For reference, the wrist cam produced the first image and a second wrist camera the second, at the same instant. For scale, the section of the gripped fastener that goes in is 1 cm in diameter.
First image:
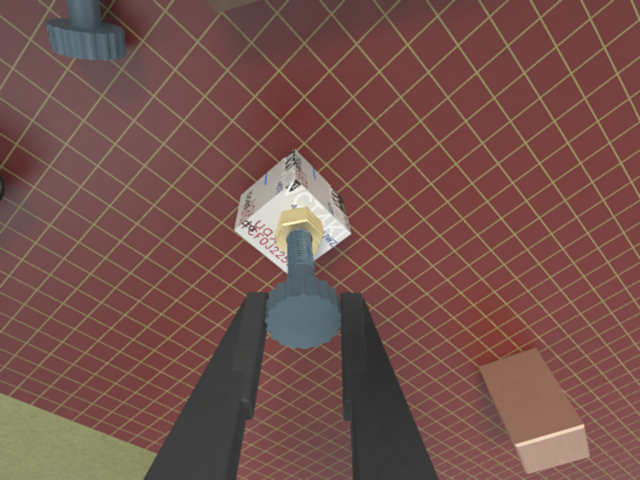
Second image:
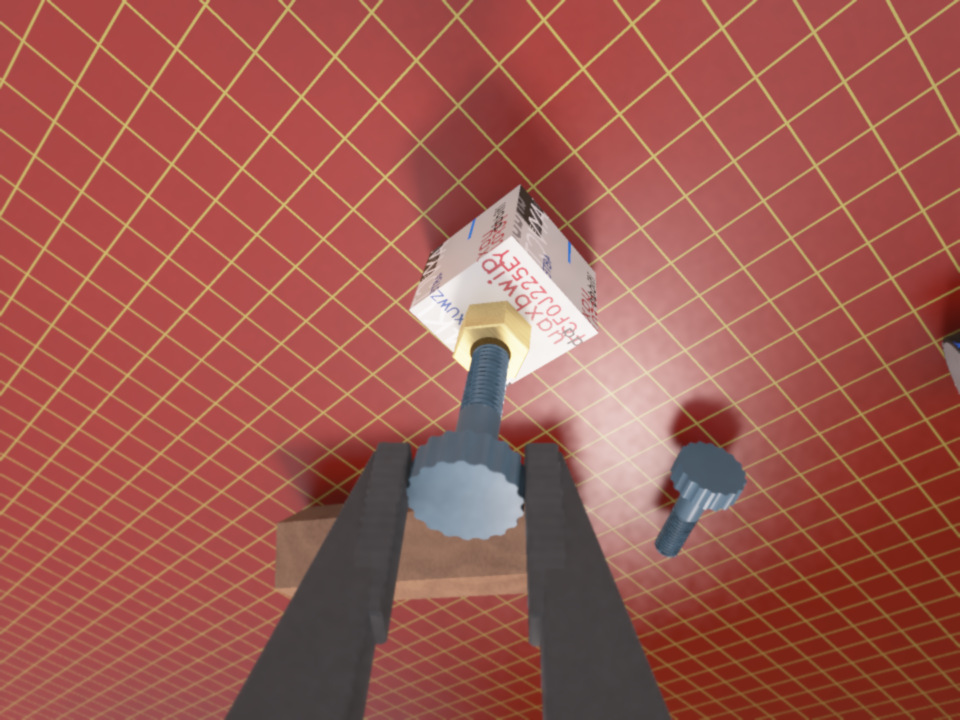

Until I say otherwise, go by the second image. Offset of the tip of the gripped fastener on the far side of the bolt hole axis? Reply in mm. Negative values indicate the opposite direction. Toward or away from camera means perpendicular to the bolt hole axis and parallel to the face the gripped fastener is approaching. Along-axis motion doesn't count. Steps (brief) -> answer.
The second image: tip at (490, 358), bolt hole at (490, 354)
The first image: tip at (299, 237), bolt hole at (299, 240)
Let g be the gap along the axis, d the offset away from the second image's camera, and s the offset to the right in the second image
s ≈ 0.3 mm
In the second image it looks 1.1 mm out along the axis: 0.62 g + 0.79 d = 1.1
In the first image it looks -0.9 mm out along the axis: 0.57 g - 0.81 d - 0.11 s = -0.9
Solving: g = 0.2 mm, d = 1.2 mm
So: 1.2
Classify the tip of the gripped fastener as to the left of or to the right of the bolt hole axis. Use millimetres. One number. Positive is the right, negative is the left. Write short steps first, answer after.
Tip at (490, 358), bolt hole at (490, 354)
Gap along the axis ≈ 0.2 mm
Pushed straight in, it lands at (490, 358)
Its miss has a component of 1.1 px to the right
Scale that way ≈ 3.93 px/mm
Offset = 1.1 / 3.93 = 0.3 mm
So: 0.3
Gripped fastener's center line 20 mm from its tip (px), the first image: (300, 269)
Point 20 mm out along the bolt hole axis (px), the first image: (300, 271)
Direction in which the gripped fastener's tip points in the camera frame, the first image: [-0.08, -0.57, 0.82]
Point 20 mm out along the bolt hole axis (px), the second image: (481, 406)
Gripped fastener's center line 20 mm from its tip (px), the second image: (481, 411)
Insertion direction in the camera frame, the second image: [0.10, -0.61, 0.78]
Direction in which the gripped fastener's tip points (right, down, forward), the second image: [0.11, -0.62, 0.78]
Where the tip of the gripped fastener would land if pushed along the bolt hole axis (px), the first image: (299, 237)
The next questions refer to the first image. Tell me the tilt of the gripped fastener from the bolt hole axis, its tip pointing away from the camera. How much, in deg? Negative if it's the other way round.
0
